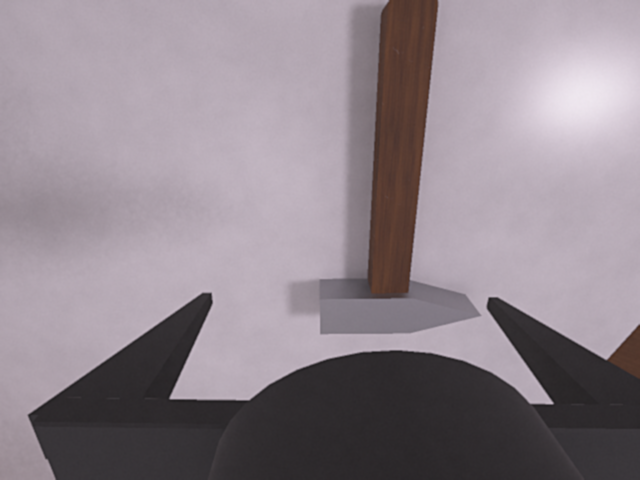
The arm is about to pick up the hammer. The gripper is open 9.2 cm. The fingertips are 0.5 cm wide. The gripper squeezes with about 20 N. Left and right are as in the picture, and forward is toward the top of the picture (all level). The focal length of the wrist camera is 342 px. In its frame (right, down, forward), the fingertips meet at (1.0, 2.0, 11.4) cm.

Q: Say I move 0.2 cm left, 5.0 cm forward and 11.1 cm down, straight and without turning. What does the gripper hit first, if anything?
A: Nothing
